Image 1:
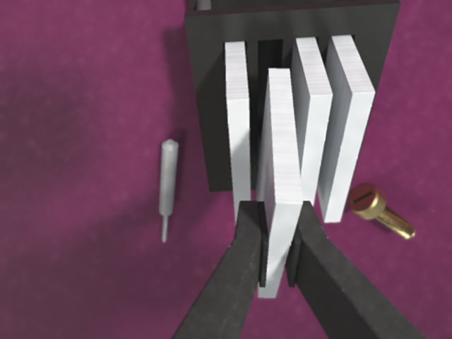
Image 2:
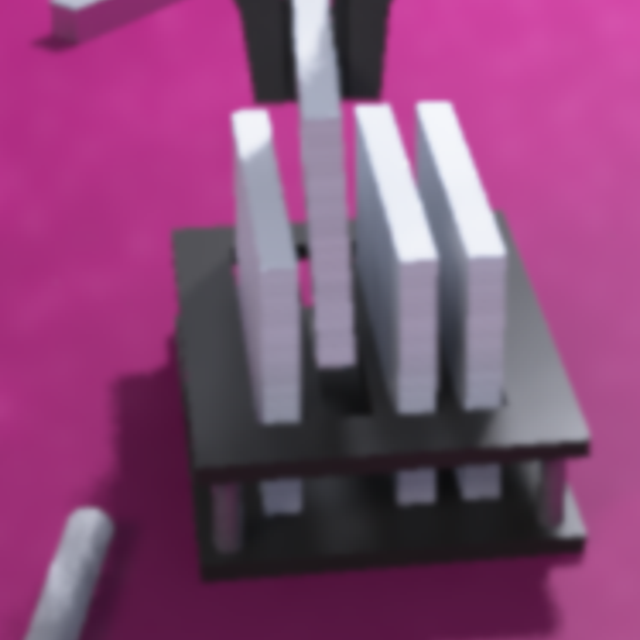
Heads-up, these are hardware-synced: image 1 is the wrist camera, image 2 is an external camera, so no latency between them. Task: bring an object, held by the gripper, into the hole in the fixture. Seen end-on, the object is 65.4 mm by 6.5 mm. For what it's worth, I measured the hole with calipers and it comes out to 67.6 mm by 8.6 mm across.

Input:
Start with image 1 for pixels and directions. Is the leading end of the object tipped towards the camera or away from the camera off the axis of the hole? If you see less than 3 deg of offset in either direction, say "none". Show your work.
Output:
If it were straight, the object would be seen about 44° from end-on
It's seen about 48° from end-on
Its tail end leans 48 - 44 = 4° away from the camera, so its leading end points towards the camera
Answer: Towards
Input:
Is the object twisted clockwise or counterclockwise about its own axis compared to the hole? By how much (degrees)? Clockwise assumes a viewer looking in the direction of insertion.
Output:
Clockwise, 3 deg
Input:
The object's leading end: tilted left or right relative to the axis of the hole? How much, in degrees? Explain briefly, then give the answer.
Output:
Leading end at (269, 137)
50 mm back along its center line: (275, 260)
If it were straight, that would be at (284, 254)
The difference has a component of 10.0 px left
At about 3.35 px/mm, that's 10.0 / 3.35 = 3.0 mm
Its tail end leans asin(3.0 / 50) = 3° that way, so its leading end points right
Answer: Right, 3 deg
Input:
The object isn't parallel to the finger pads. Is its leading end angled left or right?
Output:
Right
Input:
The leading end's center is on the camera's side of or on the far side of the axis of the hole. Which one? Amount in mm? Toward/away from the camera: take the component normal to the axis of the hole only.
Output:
0.0 mm
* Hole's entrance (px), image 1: (268, 116)
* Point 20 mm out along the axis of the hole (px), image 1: (272, 151)
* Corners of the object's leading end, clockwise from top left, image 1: (268, 68), (289, 68), (270, 187), (256, 186)
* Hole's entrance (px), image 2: (330, 324)
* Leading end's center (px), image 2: (327, 266)
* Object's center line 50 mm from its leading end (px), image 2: (313, 27)
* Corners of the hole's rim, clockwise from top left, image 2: (290, 244), (333, 241), (374, 415), (326, 418)
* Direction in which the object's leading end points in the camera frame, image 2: [0.01, 0.86, 0.52]
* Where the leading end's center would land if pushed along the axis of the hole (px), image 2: (327, 324)
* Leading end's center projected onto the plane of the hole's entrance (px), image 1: (267, 116)
